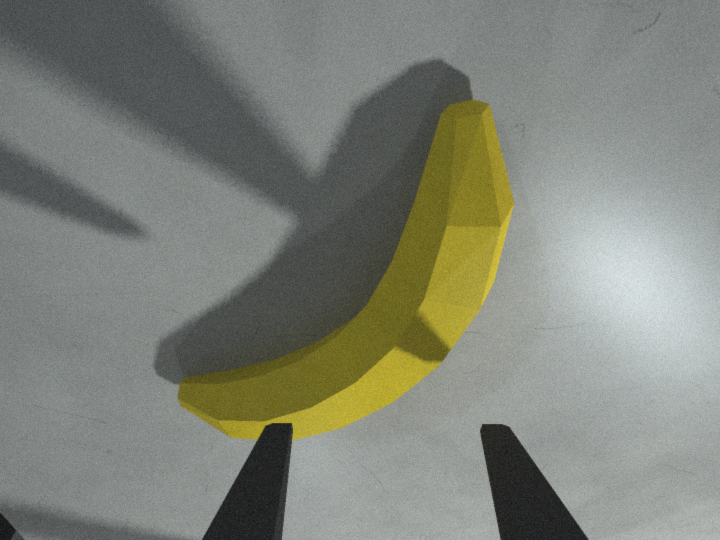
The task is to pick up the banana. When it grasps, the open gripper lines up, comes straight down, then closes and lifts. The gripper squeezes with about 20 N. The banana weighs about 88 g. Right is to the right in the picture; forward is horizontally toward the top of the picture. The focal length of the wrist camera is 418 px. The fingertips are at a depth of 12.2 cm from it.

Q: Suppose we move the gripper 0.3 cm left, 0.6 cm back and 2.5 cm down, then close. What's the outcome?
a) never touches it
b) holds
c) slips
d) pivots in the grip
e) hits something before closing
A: c
